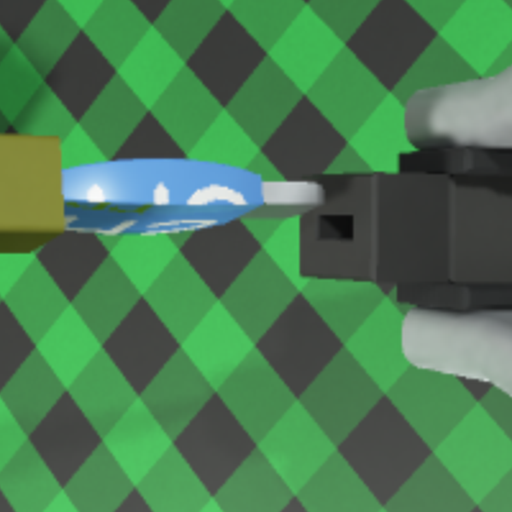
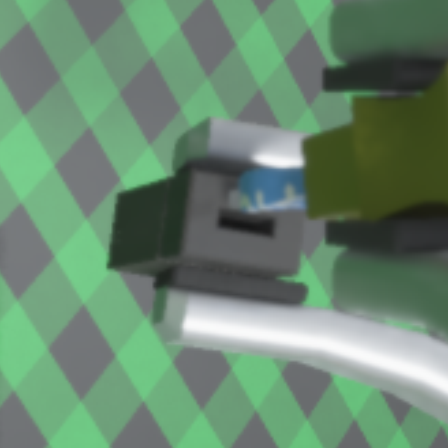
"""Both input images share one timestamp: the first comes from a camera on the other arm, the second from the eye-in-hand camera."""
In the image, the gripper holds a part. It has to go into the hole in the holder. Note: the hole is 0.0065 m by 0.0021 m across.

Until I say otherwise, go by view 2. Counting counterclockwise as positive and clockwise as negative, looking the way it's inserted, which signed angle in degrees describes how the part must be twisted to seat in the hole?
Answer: -12°
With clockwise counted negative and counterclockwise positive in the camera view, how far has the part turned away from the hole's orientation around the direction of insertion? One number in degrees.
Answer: +12°
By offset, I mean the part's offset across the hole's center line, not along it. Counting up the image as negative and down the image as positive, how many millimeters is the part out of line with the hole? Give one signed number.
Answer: -2 mm
